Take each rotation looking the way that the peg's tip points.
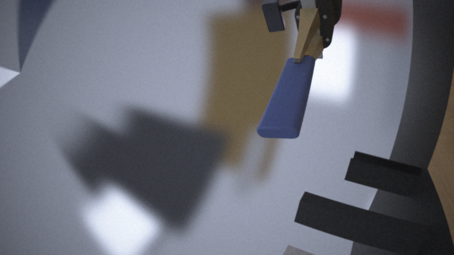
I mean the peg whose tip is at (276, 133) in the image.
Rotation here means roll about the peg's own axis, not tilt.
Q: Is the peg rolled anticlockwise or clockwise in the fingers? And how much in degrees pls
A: 6° clockwise

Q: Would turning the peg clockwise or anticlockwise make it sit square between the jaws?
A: anticlockwise

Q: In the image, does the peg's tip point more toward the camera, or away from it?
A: toward
